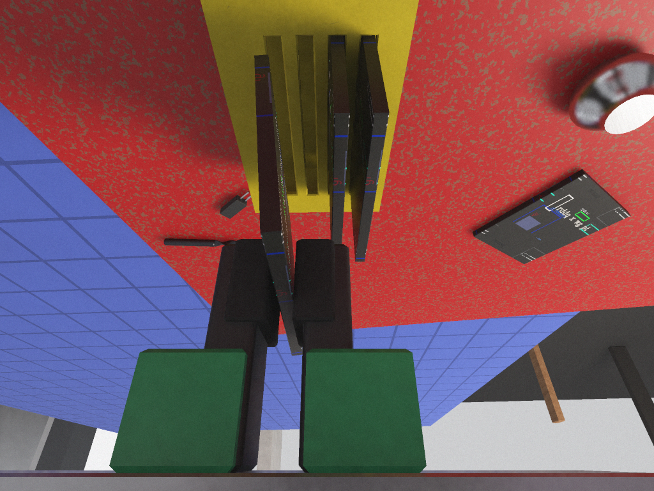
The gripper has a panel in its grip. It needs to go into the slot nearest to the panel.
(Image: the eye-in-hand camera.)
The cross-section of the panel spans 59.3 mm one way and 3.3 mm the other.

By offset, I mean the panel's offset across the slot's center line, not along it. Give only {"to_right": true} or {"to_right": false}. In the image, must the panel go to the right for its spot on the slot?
{"to_right": true}
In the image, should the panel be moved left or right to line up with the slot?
Right
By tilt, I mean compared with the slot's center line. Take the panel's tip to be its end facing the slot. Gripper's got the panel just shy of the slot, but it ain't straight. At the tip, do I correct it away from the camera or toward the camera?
Toward
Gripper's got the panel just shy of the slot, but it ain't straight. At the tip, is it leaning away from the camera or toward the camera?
Away
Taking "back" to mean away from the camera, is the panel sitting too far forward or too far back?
too far forward
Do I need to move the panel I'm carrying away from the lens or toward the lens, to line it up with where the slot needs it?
I need to move it away from the lens.
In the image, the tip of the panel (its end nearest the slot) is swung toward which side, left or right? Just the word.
left
